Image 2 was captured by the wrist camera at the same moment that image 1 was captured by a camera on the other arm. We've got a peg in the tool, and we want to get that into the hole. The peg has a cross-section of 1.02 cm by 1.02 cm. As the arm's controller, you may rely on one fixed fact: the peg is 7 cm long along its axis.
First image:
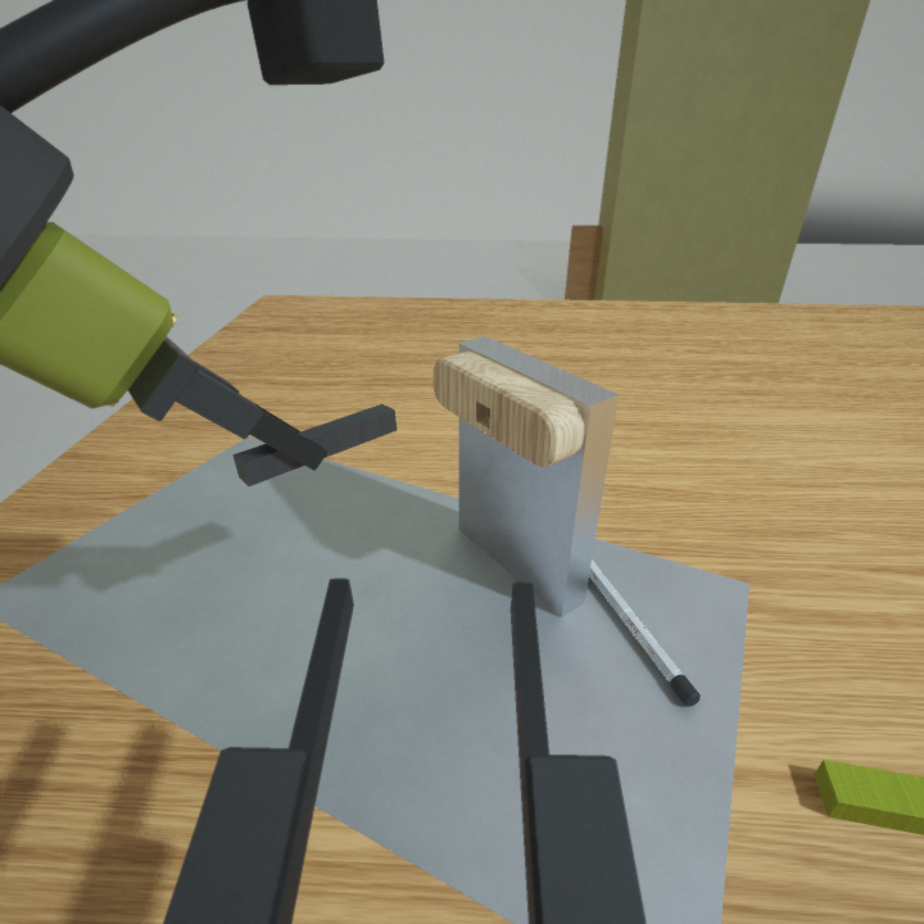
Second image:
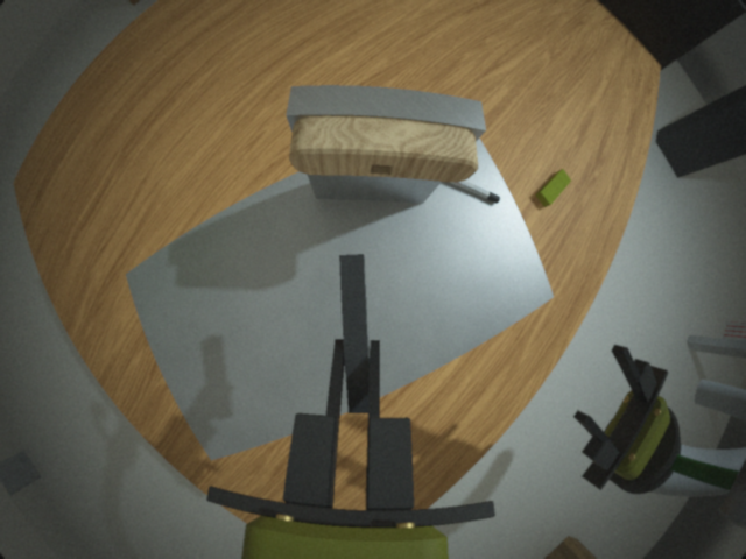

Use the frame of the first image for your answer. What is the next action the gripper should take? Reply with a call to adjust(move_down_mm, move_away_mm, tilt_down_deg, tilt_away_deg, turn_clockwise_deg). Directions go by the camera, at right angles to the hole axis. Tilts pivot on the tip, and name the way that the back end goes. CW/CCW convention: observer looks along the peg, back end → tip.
adjust(12.8, -7.2, -2, 3, 5)

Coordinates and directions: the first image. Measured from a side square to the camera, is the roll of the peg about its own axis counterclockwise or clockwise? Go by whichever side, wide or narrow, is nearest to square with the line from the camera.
Clockwise
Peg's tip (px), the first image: (389, 417)
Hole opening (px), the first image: (482, 414)
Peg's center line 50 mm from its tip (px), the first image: (287, 453)
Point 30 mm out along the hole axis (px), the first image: (431, 432)
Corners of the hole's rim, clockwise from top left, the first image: (476, 400), (490, 408), (489, 428), (475, 420)
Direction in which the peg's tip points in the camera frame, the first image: [0.76, -0.34, 0.55]
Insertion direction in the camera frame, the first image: [0.80, -0.32, 0.51]
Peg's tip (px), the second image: (352, 255)
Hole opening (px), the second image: (381, 169)
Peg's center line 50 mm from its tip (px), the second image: (357, 369)
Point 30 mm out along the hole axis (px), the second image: (380, 228)
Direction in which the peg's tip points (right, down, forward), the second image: [-0.05, -1.00, 0.03]
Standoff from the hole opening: 44.3 mm
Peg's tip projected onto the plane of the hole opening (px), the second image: (355, 162)
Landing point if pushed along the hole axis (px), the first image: (466, 392)

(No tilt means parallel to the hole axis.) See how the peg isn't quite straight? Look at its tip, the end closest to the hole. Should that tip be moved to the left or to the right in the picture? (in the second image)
Right

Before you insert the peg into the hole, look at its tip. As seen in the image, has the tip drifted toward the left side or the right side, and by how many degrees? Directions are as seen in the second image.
The left side, 4 degrees
